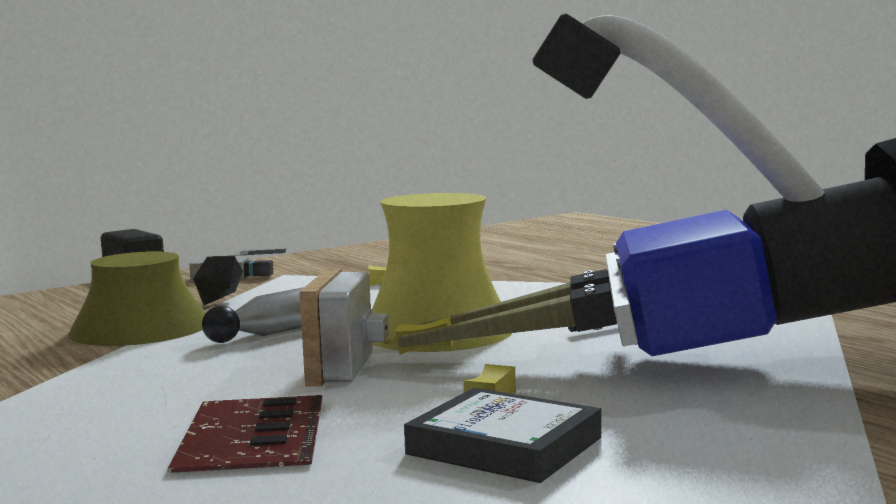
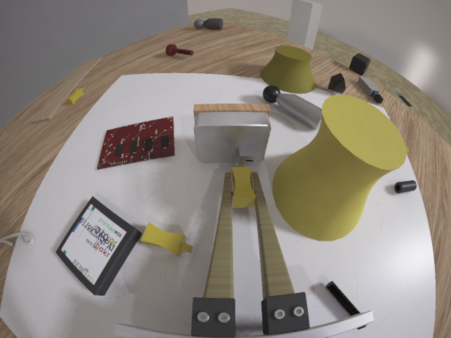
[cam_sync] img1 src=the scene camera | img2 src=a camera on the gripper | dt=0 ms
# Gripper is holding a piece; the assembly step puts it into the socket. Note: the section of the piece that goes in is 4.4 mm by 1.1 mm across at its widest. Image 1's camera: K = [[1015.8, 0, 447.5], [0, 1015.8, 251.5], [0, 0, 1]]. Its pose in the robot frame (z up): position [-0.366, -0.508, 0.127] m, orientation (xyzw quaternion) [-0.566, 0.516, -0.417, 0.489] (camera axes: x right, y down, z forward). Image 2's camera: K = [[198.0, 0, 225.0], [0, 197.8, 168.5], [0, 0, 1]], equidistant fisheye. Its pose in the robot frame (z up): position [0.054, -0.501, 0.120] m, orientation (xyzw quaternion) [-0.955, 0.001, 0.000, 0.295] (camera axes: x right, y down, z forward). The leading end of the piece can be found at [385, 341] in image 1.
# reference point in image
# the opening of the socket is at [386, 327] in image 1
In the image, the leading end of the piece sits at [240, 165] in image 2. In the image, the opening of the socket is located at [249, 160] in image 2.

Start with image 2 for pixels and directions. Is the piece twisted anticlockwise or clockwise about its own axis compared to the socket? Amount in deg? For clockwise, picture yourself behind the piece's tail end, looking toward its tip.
Can't tell exactly from this view: somewhere between 26° clockwise and 9° anticlockwise. A closer look or another angle would help.

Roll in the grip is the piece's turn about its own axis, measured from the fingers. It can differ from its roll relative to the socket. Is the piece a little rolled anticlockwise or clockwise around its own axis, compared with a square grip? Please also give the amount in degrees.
Unclear from this view: probably between 21° clockwise and 15° anticlockwise. I'd look again from closer, or from another side.

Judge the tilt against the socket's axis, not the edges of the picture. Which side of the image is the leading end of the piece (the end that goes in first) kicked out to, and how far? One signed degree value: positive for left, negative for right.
2°

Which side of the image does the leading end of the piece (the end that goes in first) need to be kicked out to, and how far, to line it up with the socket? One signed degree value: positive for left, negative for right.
-2°

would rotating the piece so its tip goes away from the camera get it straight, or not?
no

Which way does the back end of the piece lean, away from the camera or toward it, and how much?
Toward the camera, 9 degrees.

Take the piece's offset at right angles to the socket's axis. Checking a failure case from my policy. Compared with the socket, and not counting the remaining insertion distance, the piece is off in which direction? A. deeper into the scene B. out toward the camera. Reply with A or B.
A

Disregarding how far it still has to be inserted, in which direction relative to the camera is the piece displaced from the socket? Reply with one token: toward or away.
away

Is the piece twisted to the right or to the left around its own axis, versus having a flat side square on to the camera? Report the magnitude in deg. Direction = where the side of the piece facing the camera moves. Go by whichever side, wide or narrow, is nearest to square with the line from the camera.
Hard to tell from this view: somewhere between 34° left and 25° right. A closer look or another angle would help.

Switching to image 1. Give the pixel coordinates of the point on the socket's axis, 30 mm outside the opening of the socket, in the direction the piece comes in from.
[452, 327]

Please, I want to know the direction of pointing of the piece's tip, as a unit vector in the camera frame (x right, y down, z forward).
[-0.98, 0.17, 0.13]

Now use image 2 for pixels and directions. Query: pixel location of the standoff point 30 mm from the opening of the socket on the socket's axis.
[253, 202]

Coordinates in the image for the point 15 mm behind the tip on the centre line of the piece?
[242, 182]

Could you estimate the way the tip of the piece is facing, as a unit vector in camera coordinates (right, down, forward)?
[-0.02, -0.73, 0.69]

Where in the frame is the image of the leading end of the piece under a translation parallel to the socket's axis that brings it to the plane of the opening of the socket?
[240, 165]

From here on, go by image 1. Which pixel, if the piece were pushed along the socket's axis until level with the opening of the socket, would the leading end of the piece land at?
[384, 341]

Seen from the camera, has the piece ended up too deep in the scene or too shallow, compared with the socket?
Too shallow

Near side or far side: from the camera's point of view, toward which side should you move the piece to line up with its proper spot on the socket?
Far side
